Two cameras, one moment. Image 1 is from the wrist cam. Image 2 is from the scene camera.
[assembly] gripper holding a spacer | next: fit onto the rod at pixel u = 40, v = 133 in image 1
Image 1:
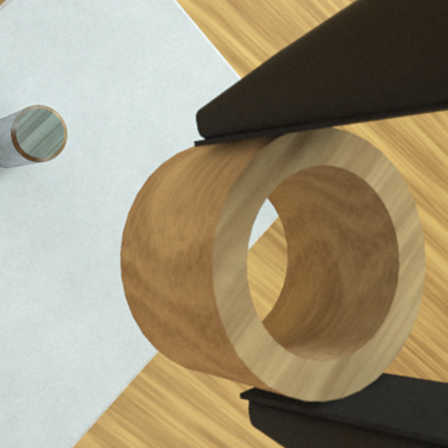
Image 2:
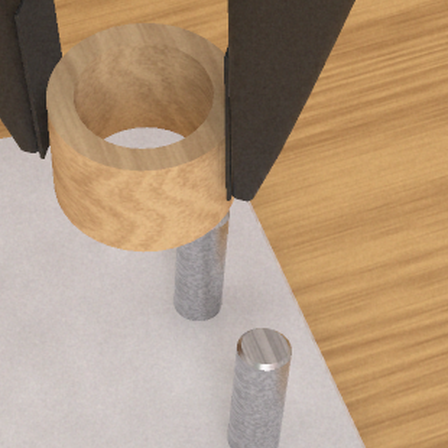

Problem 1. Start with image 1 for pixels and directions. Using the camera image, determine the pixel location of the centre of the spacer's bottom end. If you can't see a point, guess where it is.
(221, 257)
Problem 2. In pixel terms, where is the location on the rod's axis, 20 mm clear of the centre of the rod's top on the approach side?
(74, 123)
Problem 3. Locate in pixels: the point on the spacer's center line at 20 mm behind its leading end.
(327, 263)
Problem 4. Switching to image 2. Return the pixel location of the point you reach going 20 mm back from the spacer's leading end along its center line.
(143, 94)
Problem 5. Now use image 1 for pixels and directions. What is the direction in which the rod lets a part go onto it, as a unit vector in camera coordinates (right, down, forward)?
[-0.38, 0.01, 0.92]
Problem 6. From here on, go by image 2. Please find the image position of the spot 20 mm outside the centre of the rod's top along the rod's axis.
(274, 268)
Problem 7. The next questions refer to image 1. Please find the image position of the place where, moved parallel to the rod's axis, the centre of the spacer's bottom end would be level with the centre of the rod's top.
(112, 242)
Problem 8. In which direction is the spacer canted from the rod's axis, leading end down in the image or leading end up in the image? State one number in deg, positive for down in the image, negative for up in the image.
1
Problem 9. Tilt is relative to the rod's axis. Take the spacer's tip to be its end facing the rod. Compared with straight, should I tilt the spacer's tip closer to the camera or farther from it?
Farther from the camera.
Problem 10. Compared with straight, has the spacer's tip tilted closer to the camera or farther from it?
Closer to the camera.
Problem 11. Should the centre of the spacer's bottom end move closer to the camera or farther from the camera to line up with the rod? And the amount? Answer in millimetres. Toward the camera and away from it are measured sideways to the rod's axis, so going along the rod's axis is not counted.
Closer, 11.4 mm
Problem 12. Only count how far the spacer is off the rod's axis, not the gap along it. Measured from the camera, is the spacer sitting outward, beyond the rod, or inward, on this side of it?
Outward
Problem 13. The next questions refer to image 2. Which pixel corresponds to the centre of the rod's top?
(264, 346)
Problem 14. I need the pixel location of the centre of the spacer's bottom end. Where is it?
(145, 178)
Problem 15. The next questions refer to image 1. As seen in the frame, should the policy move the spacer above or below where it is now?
Above
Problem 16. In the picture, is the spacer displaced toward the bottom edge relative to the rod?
Yes
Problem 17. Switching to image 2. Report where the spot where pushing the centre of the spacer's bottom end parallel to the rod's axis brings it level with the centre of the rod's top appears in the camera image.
(138, 352)
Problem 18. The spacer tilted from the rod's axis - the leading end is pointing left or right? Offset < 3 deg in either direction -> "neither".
neither
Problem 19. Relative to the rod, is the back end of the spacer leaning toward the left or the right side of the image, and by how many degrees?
Toward the left side, 2 degrees
